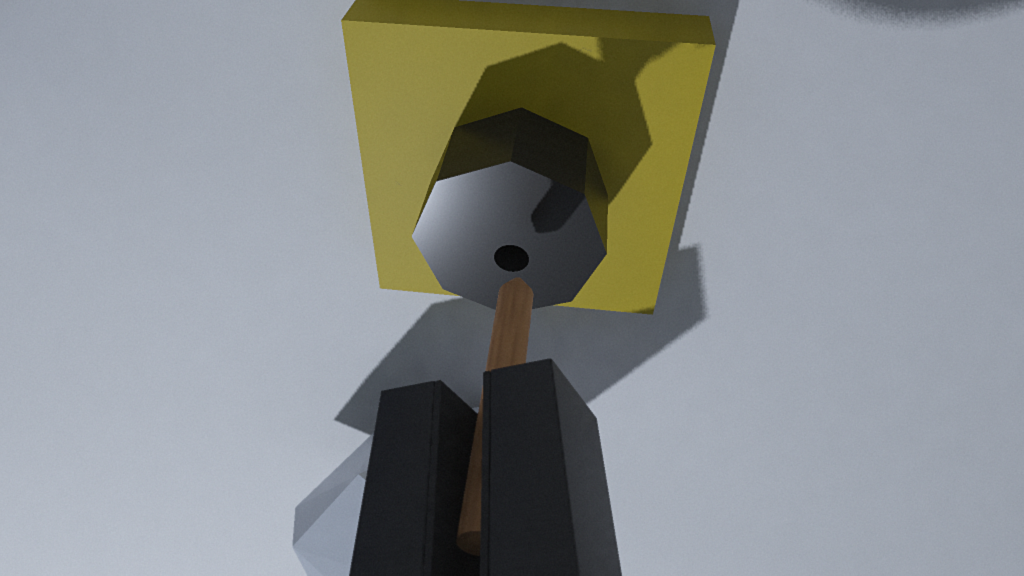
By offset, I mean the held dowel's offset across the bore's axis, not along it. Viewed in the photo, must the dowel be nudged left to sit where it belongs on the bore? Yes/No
Yes
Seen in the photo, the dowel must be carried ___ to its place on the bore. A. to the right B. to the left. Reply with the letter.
B
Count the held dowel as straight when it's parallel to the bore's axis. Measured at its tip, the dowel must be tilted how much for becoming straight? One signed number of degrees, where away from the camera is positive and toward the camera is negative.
-2°
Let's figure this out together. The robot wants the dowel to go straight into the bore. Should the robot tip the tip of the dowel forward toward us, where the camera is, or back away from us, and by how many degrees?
Forward toward us, 2 degrees.
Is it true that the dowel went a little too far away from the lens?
No
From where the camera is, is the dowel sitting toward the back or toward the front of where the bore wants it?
front
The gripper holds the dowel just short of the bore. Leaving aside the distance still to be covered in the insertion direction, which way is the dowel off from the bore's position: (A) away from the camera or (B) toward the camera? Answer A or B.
B
